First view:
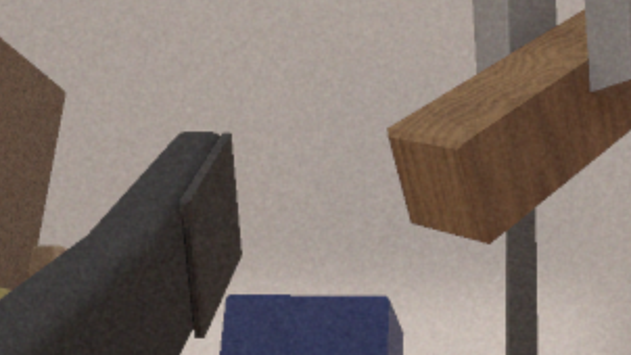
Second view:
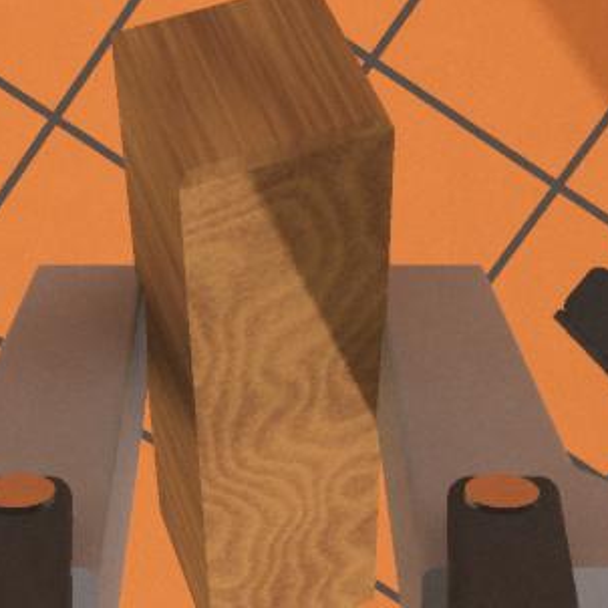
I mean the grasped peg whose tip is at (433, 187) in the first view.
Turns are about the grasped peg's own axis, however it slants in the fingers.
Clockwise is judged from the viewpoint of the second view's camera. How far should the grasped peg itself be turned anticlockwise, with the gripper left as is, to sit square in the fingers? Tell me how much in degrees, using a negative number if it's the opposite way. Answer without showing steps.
-20
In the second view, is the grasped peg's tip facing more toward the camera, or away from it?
away
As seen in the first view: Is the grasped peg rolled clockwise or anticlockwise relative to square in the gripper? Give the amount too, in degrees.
clockwise, 20 degrees
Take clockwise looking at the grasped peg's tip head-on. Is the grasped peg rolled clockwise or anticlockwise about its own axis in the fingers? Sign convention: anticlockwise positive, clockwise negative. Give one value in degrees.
-20
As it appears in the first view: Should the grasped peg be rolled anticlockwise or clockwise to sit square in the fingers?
anticlockwise
